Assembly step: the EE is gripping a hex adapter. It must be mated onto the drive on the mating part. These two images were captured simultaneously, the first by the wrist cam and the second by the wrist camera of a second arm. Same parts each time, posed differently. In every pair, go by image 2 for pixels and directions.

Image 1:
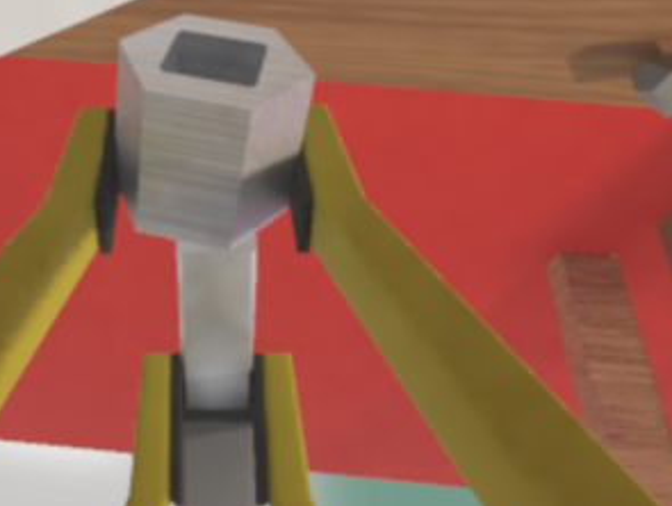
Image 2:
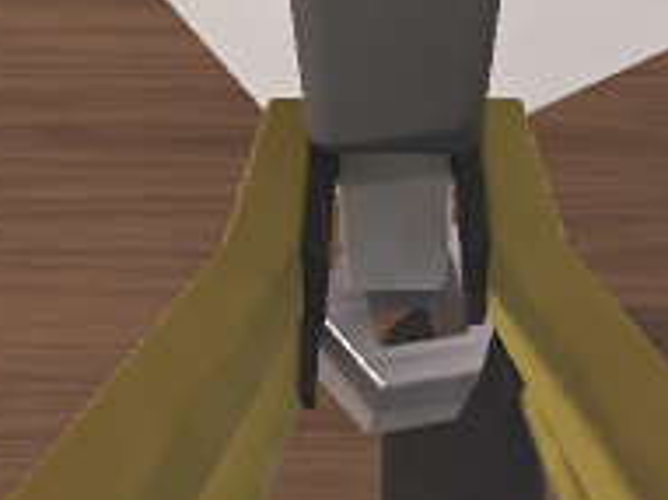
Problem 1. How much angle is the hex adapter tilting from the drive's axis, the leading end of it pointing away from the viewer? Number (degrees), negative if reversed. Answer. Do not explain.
0

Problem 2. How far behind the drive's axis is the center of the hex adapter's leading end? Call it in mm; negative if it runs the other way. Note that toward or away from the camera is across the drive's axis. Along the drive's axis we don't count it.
-3

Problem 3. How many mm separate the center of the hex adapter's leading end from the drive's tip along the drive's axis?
9 mm

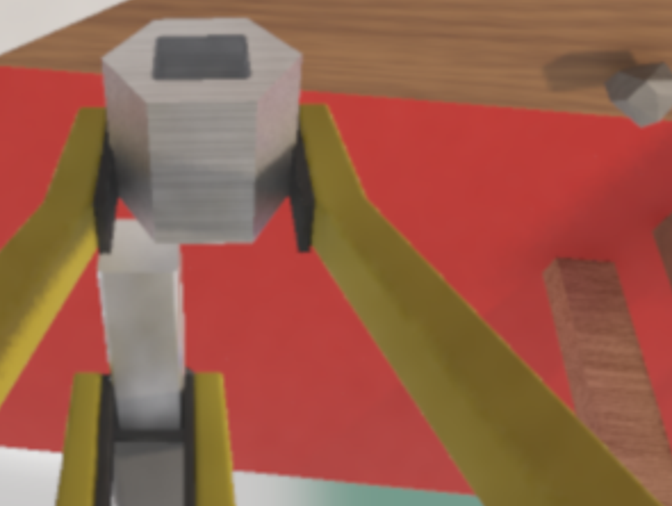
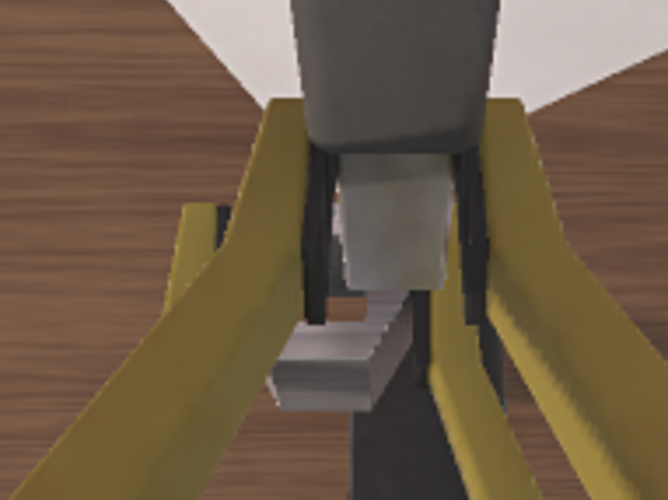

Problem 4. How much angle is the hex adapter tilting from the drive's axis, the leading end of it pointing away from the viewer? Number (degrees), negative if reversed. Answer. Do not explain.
0

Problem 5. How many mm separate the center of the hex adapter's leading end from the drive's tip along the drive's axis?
11 mm

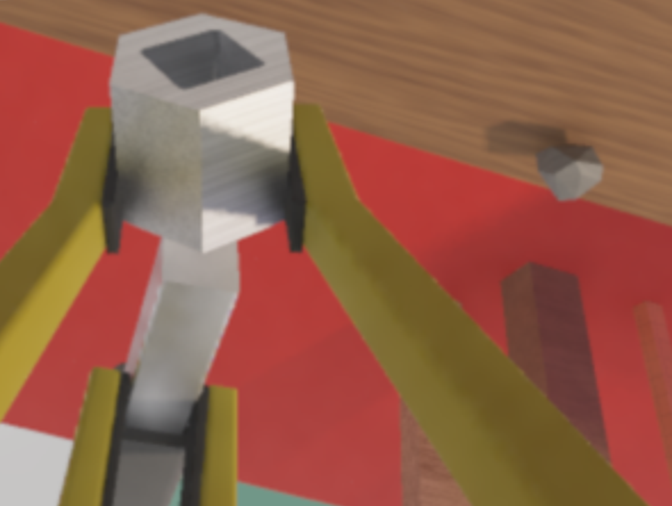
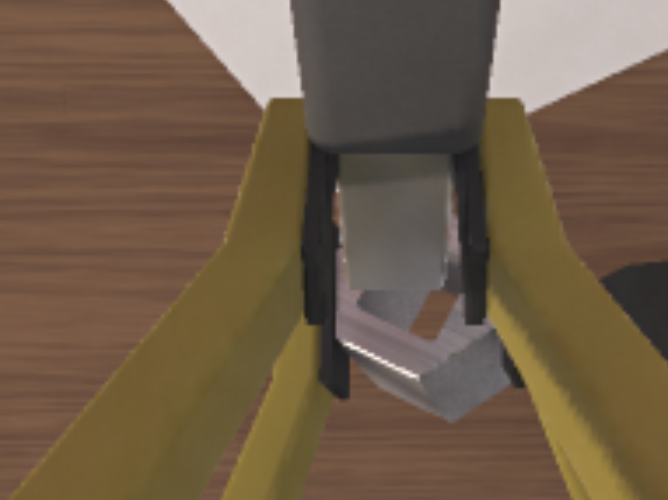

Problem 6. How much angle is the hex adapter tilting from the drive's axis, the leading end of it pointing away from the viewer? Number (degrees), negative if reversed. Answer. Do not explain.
-1

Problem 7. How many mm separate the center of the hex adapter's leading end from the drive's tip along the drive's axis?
14 mm

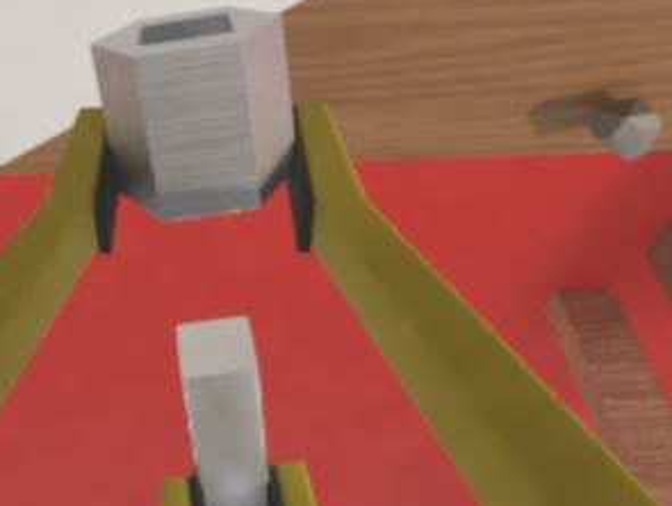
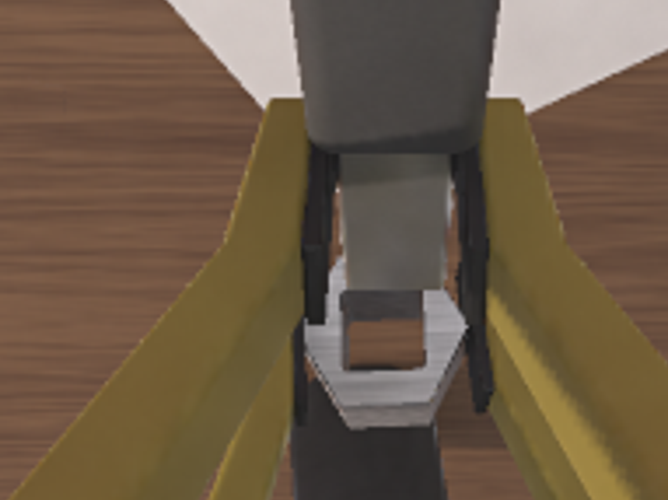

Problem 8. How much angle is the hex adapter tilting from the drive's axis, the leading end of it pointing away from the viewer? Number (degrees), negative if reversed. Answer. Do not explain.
-8

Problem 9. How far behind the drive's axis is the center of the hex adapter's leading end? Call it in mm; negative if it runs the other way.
1

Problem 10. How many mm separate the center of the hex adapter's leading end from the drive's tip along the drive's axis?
33 mm

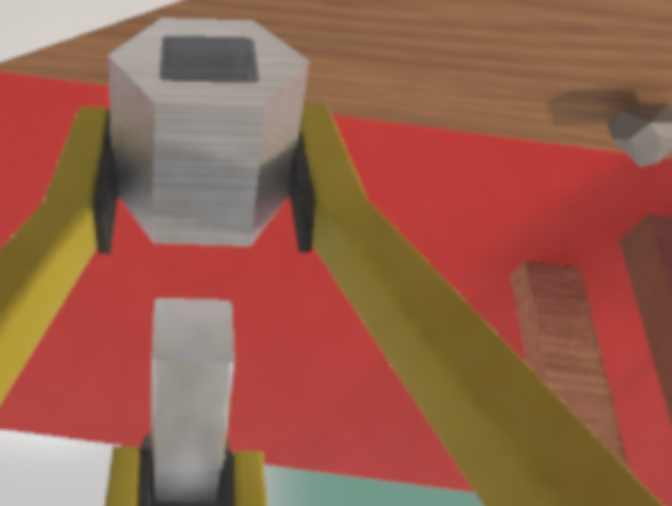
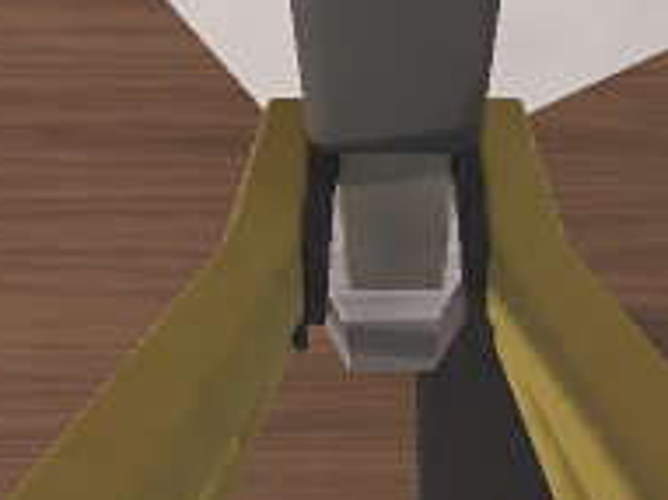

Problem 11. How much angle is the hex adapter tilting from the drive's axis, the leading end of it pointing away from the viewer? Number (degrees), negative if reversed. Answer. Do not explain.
-1

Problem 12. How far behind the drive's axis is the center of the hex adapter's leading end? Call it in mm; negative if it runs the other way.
9

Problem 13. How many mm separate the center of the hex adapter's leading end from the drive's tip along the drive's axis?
21 mm
